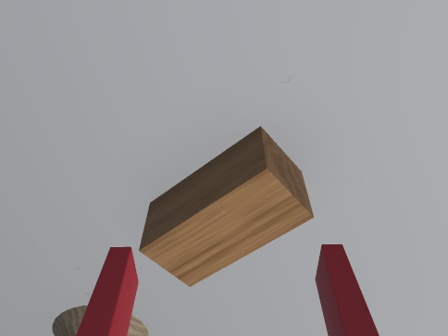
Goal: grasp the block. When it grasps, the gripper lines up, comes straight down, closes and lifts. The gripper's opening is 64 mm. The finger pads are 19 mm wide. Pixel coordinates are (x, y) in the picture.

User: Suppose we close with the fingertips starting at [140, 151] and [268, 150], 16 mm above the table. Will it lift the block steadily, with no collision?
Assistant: No
